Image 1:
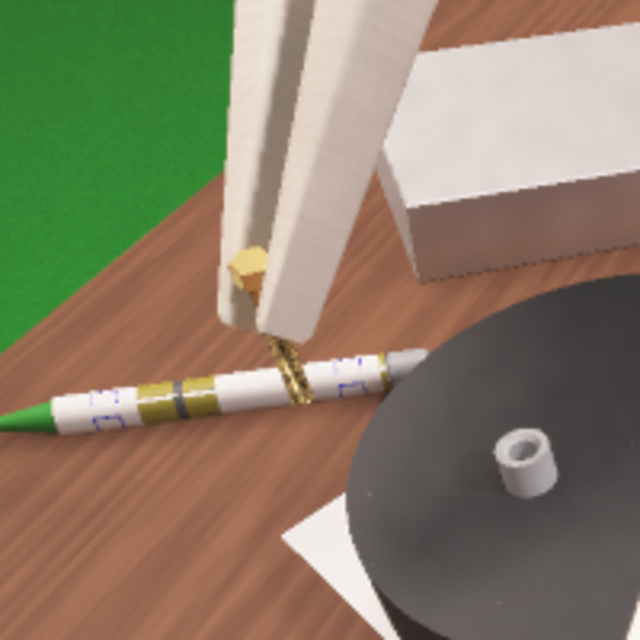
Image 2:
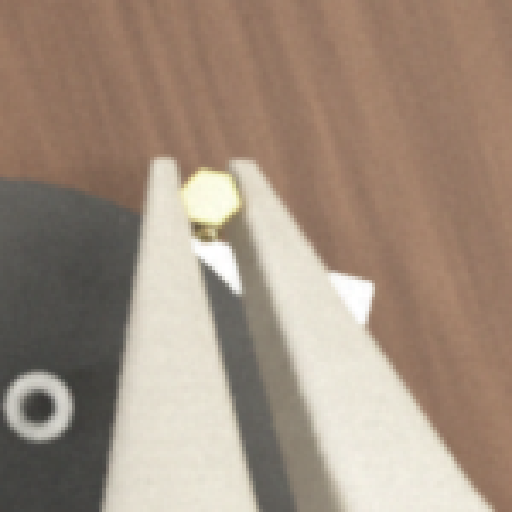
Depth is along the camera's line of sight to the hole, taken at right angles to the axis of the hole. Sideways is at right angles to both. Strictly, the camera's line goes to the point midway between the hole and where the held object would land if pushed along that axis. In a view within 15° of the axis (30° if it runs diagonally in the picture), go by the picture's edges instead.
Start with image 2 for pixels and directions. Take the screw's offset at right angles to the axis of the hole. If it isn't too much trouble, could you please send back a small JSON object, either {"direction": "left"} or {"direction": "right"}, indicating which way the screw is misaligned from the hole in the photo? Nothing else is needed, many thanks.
{"direction": "right"}

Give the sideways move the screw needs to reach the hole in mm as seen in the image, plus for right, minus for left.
-24.0 mm

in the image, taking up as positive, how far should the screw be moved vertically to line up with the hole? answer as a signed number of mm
-22.5 mm

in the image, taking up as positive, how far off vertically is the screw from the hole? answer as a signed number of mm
+22.5 mm

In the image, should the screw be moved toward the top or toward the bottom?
Bottom

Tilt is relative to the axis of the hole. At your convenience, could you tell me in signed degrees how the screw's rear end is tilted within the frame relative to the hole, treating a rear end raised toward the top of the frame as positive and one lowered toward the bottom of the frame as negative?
-1.9°

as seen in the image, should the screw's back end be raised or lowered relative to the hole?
it should be raised.

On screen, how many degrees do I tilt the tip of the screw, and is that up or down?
1.9°, down

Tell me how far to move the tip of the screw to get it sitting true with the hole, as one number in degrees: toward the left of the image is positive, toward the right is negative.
4.2°

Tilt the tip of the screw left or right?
Left

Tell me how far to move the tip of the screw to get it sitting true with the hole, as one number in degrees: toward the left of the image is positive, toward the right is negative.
4.2°
